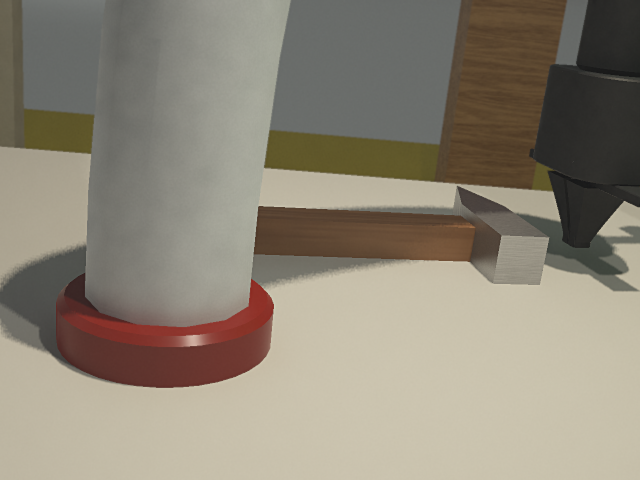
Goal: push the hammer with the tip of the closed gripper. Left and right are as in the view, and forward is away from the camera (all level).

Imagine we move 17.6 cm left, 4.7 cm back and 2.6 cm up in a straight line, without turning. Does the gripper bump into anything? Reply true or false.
true
